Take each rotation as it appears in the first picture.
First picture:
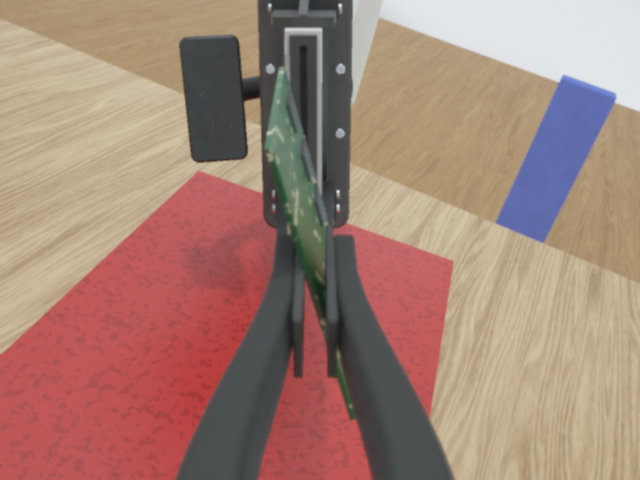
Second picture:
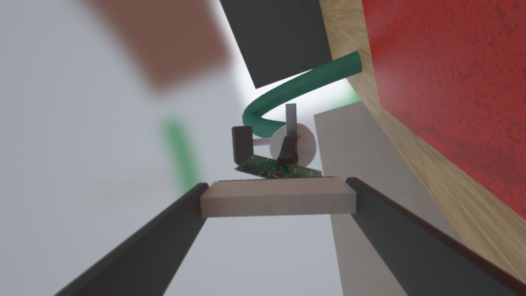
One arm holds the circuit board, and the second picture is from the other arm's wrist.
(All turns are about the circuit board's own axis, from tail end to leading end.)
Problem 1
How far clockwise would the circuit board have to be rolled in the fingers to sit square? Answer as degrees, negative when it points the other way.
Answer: 15
